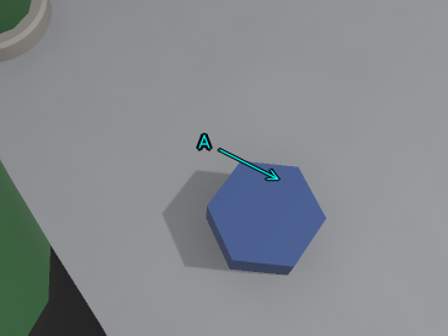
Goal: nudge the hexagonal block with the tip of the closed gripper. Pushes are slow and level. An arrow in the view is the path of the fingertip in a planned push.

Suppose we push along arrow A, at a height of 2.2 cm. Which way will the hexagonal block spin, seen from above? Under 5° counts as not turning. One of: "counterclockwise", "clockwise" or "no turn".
clockwise
